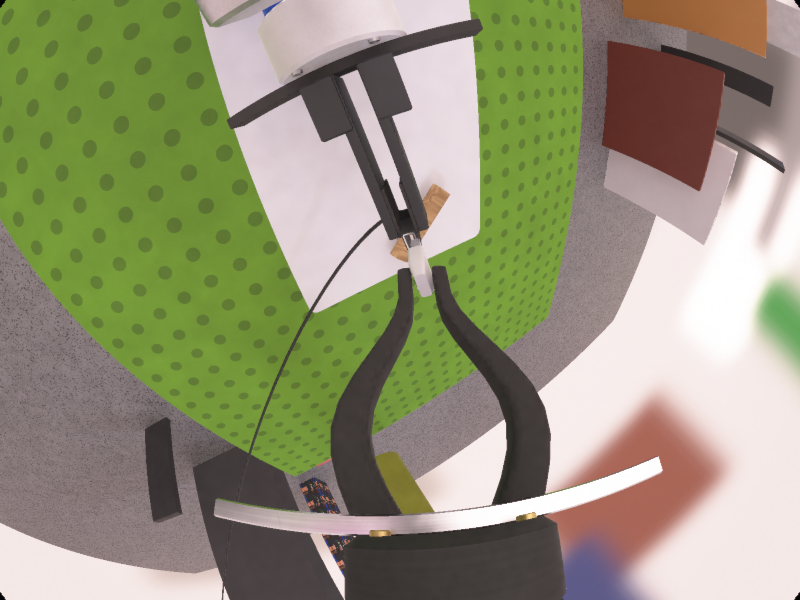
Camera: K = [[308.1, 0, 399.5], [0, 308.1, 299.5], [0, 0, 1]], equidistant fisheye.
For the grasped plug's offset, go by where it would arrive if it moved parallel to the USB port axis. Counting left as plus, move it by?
2.6 mm
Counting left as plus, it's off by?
-2.6 mm
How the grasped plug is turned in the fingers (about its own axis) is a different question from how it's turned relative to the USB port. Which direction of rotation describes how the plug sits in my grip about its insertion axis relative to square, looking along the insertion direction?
Counterclockwise
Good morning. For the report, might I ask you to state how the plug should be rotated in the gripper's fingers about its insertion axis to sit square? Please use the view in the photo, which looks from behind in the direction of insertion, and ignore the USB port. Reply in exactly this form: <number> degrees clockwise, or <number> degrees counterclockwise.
14.8 degrees clockwise
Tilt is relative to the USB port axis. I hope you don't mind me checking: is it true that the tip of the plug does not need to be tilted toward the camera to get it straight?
No
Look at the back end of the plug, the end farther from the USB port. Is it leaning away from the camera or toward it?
Toward it
